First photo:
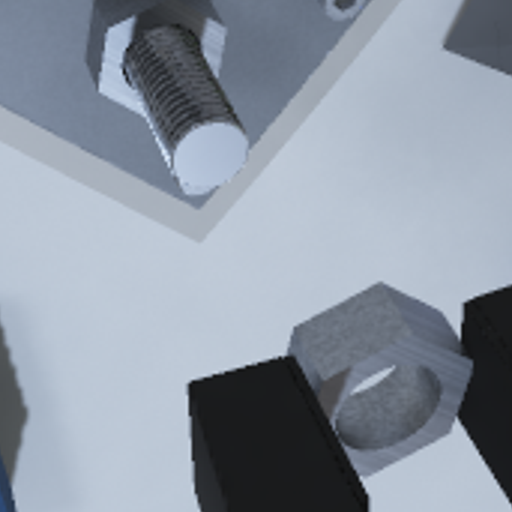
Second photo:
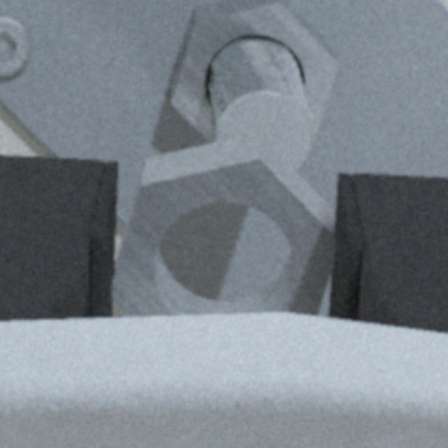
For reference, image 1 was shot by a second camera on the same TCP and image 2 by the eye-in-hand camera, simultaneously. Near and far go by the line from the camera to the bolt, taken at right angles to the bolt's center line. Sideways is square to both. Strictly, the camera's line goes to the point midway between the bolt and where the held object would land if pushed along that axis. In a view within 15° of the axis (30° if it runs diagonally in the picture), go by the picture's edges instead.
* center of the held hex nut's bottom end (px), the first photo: (357, 353)
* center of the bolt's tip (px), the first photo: (210, 155)
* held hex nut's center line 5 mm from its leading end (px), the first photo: (375, 385)
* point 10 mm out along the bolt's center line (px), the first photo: (234, 203)
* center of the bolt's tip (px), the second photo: (264, 139)
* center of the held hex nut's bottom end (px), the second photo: (225, 237)
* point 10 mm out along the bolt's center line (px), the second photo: (269, 167)
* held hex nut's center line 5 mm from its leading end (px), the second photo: (224, 256)
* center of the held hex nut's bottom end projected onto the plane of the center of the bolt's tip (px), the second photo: (214, 122)
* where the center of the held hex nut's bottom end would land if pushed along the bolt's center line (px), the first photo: (251, 156)
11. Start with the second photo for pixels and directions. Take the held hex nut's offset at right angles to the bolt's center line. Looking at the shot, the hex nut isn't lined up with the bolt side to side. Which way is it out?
Left
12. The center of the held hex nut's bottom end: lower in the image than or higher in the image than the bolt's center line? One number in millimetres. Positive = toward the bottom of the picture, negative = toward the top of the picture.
-2
